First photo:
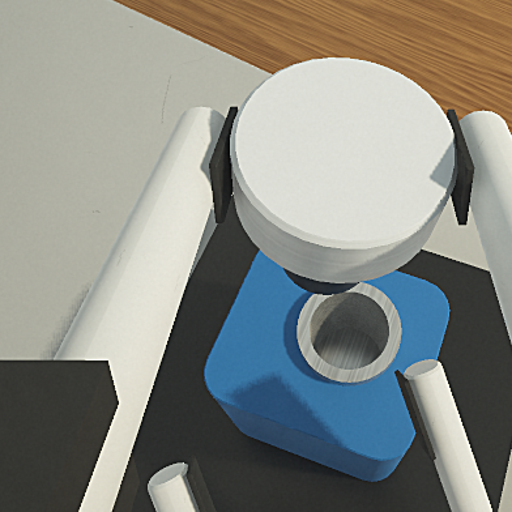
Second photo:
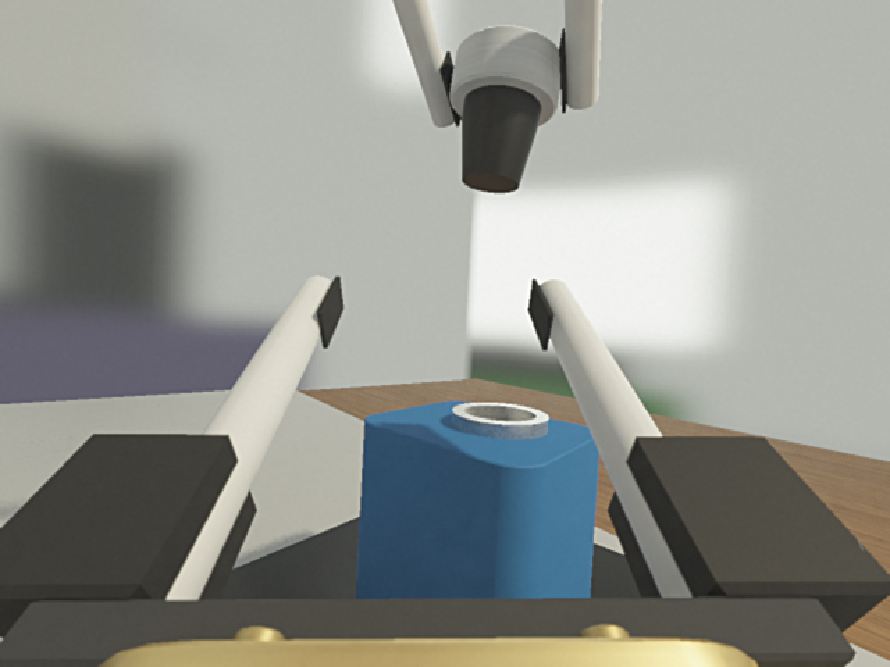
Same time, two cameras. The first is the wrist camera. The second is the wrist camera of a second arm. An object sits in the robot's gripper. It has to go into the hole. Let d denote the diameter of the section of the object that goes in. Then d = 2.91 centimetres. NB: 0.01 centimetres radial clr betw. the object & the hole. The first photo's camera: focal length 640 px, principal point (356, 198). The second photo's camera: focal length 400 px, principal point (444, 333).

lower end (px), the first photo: (325, 251)
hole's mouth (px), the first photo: (349, 329)
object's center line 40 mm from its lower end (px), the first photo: (343, 158)
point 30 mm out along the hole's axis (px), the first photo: (350, 301)
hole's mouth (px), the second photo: (499, 412)
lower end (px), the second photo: (490, 184)
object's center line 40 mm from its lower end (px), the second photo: (506, 77)
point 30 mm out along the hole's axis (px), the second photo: (504, 338)
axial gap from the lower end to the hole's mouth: 89.1 mm
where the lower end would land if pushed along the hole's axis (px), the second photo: (477, 414)
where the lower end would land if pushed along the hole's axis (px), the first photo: (330, 354)
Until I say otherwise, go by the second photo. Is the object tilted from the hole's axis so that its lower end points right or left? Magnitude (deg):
left, 6 deg
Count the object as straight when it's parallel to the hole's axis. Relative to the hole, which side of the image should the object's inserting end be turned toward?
Right
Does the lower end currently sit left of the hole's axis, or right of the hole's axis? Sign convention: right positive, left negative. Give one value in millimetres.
-8.8
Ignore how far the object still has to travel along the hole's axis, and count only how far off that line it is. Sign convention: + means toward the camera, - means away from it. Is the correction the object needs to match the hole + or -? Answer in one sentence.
The correction is -.
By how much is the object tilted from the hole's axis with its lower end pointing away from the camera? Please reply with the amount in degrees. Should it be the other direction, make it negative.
1
